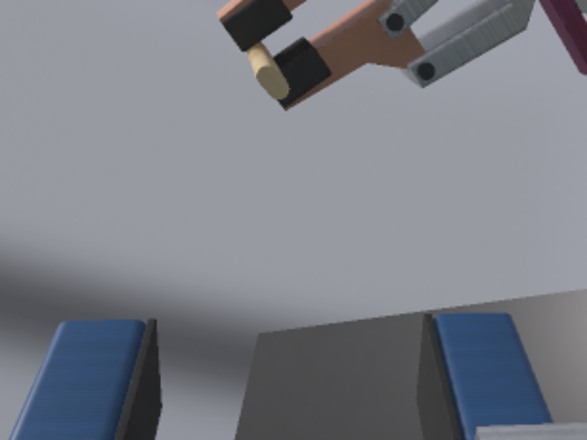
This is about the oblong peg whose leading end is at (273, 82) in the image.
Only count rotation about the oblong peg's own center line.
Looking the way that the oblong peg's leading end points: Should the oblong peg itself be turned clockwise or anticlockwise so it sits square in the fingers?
Anticlockwise
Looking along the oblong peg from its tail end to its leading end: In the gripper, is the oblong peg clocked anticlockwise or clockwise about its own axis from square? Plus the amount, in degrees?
Clockwise, 5°
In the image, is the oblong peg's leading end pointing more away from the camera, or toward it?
Toward
